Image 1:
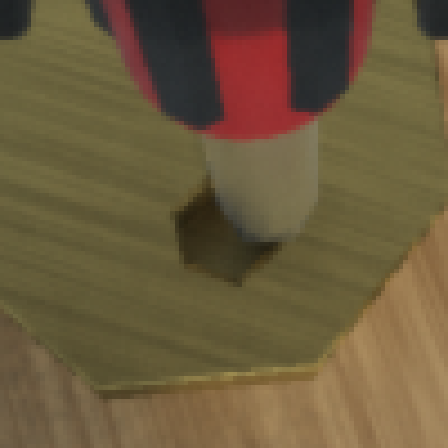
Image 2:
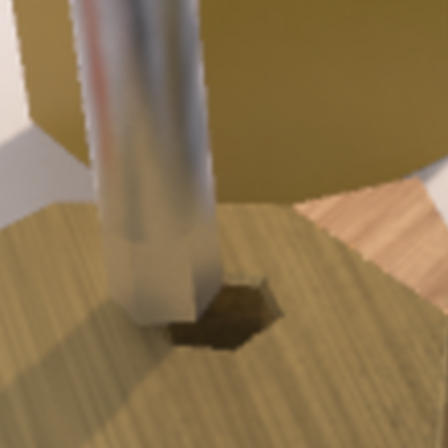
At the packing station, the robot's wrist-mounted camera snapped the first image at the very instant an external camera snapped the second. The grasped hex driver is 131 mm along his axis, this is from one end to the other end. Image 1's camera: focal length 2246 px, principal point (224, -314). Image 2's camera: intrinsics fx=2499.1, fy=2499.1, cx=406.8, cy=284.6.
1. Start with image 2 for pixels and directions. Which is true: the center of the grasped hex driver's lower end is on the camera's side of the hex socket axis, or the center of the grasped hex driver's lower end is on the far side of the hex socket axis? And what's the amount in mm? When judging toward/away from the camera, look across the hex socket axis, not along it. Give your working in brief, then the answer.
Tip at (166, 295), hex socket at (216, 309)
Gap along the axis ≈ 0.3 mm
Pushed straight in, it lands at (166, 298)
Its miss has a component of 17.3 px away from the camera
Scale that way ≈ 7.25 px/mm
Offset = 17.3 / 7.25 = 2.4 mm
Answer: Far side, 2.4 mm

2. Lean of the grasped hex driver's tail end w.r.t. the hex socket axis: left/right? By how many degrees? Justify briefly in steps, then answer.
Tip at (166, 295)
20 mm back along its center line: (145, 110)
If it were straight, that would be at (143, 104)
The difference has a component of 2.0 px right
At about 12.33 px/mm, that's 2.0 / 12.33 = 0.2 mm
Its tail end leans asin(0.2 / 20) = 1° that way, so its tip points left
Answer: Right, 1°

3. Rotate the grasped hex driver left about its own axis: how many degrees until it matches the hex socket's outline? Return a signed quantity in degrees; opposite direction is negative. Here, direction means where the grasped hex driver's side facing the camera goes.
17
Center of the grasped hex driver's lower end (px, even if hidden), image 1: (268, 199)
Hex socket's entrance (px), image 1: (227, 226)
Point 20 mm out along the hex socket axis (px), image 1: (228, 196)
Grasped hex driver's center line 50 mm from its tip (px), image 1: (254, 97)
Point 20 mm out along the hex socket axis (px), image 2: (196, 119)
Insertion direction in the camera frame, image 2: [0.03, 0.78, 0.63]
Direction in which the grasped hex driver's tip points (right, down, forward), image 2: [0.02, 0.75, 0.66]
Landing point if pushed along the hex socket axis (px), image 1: (268, 200)
